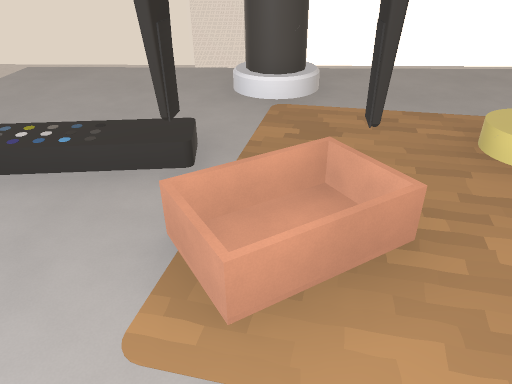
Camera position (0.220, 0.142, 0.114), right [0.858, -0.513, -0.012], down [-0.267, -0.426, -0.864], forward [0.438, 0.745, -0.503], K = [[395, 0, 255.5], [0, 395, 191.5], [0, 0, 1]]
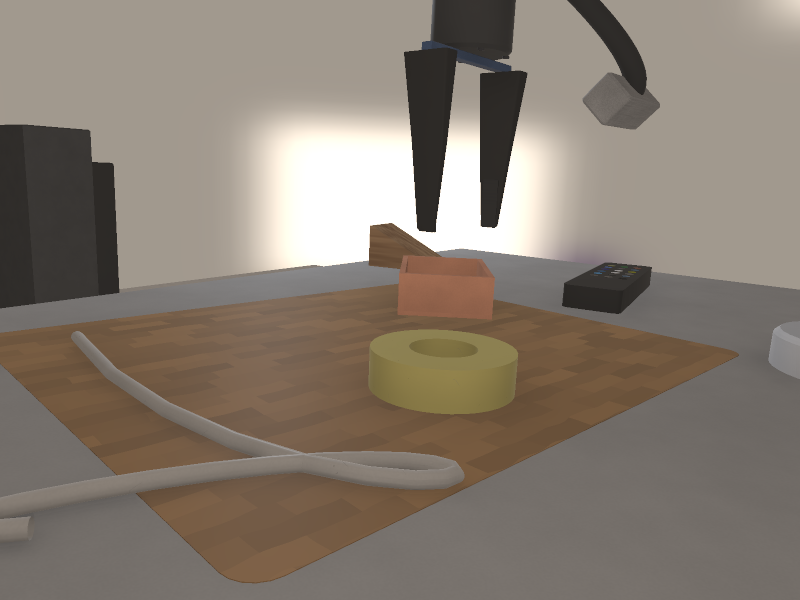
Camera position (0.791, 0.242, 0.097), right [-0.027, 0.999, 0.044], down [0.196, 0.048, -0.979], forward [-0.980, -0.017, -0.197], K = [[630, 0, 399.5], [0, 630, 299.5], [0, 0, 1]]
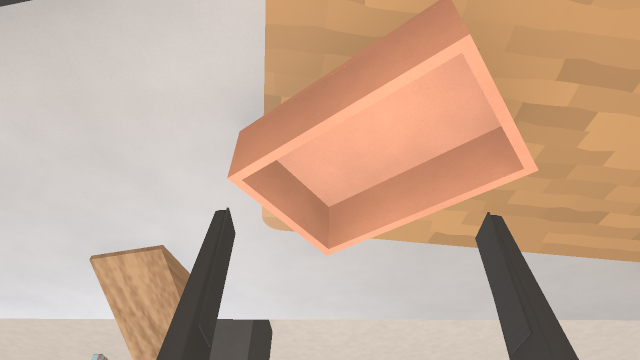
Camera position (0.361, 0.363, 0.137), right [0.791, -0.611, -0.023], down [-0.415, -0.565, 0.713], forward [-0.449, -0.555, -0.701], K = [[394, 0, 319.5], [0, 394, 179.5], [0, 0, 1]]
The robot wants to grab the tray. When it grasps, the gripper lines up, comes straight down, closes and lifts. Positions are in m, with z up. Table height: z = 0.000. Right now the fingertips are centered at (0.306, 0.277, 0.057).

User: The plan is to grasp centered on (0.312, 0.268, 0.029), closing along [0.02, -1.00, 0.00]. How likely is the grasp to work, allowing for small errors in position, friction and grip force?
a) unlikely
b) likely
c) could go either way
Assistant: c
